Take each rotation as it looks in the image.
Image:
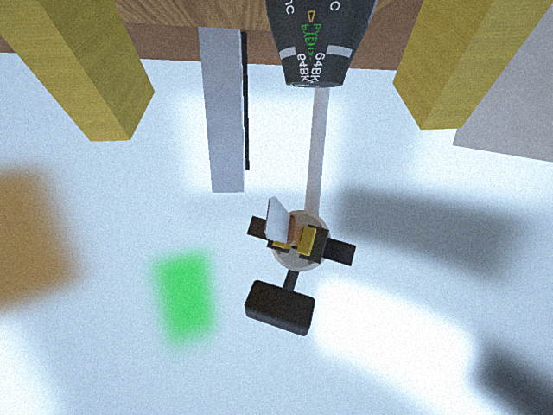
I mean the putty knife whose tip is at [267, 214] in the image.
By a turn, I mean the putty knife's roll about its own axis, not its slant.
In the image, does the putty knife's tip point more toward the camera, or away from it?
Toward
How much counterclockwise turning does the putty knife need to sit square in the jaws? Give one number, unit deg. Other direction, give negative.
-9
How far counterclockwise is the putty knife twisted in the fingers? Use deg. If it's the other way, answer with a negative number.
9
